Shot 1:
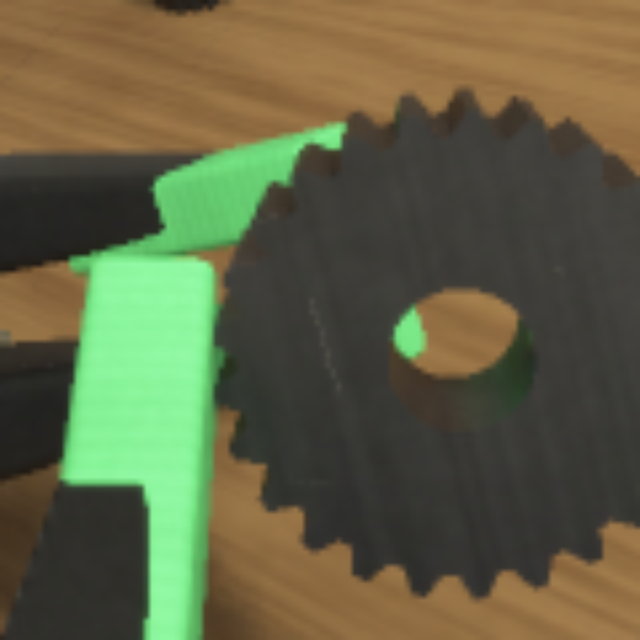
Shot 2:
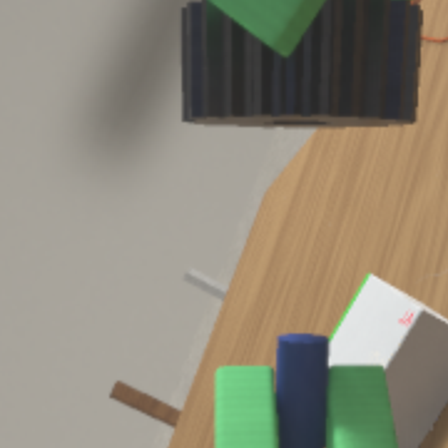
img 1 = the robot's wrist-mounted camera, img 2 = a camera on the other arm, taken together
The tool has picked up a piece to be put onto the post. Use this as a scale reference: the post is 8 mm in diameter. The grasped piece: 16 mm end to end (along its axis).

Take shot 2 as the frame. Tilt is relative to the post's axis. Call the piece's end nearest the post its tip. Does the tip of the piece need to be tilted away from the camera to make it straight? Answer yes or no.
no

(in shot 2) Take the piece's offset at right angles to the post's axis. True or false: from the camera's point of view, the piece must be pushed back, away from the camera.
False

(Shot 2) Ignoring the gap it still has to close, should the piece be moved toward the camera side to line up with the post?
Yes

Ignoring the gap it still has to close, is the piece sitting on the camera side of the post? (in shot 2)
No

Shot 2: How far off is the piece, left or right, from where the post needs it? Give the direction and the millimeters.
2 mm left

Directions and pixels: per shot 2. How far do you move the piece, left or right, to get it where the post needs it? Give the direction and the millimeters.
2 mm right
